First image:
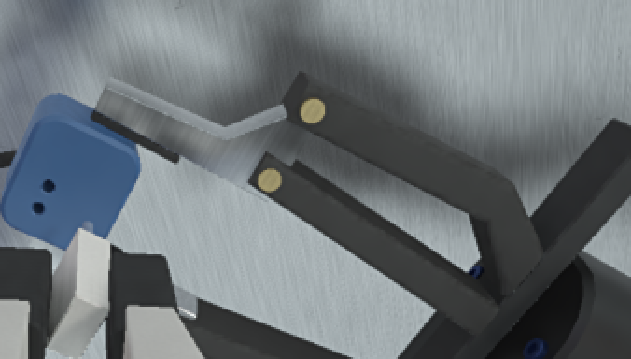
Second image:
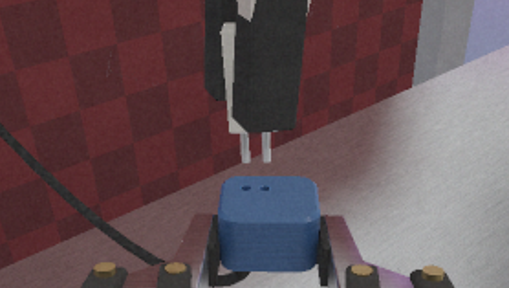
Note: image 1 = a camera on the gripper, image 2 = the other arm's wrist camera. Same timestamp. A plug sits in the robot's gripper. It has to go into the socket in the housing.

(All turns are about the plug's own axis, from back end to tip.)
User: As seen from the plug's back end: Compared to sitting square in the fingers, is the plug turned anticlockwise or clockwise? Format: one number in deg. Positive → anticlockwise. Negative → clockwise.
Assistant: -25
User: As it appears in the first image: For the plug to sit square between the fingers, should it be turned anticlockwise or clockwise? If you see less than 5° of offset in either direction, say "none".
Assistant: Anticlockwise
